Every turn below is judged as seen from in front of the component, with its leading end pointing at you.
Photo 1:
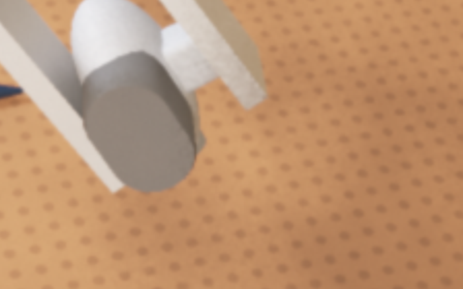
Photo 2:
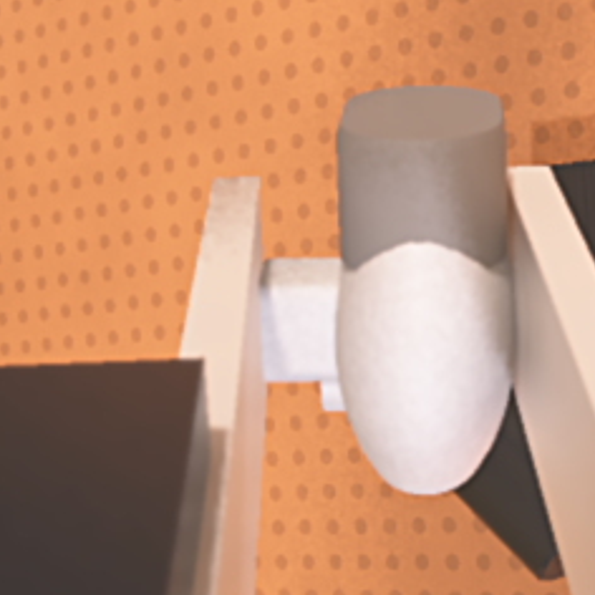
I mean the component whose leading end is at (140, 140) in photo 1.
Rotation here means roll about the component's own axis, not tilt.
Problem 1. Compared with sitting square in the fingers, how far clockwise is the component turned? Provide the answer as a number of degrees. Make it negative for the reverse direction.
+5
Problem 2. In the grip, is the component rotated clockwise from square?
yes
